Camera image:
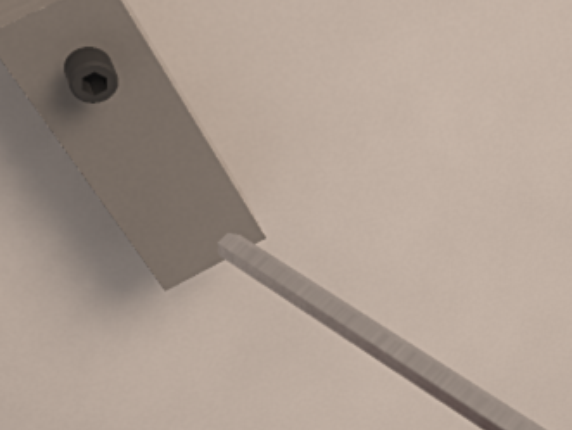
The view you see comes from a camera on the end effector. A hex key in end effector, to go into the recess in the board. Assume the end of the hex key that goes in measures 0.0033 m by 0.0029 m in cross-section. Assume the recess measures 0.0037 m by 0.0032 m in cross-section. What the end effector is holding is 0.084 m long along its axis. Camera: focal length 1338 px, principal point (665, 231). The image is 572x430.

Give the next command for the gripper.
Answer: Swing the hex key's rear end 21° left, pivoting on its tip. Twist it 7° clockwise, as seen from its rear end. Shift the hex key 7.2 mm left and 3.5 mm to the near side. Then guide it straight in.

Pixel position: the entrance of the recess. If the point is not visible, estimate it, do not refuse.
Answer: (94, 83)

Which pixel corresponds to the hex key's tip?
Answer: (228, 244)

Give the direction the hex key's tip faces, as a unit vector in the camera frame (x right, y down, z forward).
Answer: [-0.75, -0.37, 0.55]

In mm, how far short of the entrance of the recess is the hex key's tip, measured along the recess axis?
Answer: 40.5 mm

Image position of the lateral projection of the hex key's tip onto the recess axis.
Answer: (156, 244)

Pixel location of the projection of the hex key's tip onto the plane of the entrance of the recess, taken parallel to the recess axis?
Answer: (157, 87)
